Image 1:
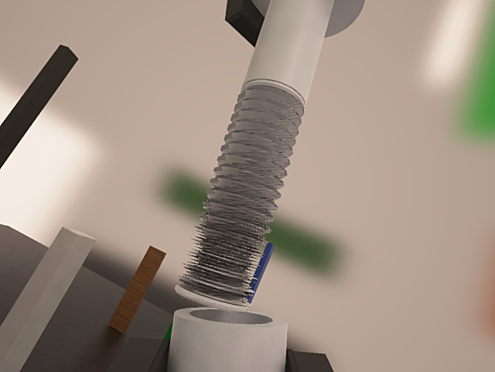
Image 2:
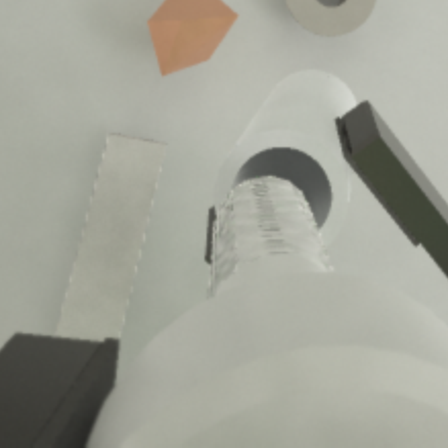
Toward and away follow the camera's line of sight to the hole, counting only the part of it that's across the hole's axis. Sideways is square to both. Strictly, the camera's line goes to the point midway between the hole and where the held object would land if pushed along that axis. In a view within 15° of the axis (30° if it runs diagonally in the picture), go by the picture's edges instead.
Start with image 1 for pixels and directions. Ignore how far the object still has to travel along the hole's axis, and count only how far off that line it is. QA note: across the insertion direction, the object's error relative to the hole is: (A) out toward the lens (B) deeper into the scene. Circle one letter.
A
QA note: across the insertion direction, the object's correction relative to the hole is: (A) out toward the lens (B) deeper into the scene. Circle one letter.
B
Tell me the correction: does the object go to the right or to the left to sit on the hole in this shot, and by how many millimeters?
To the right, 5.3 millimeters
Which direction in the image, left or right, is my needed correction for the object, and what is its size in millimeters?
Right, 5.3 mm
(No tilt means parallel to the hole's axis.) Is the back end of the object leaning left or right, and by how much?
Right, 11°
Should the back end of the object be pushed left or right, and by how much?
Left, 11°
